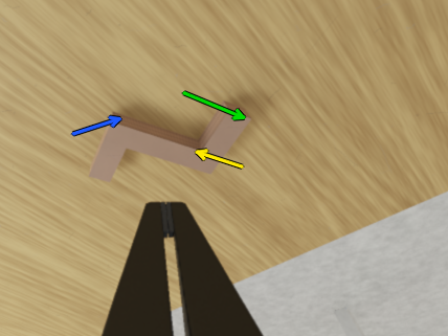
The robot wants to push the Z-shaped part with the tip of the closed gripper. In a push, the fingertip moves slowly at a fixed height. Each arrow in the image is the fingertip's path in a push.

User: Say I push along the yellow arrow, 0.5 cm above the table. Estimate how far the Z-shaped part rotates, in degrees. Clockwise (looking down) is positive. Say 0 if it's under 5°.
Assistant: 0
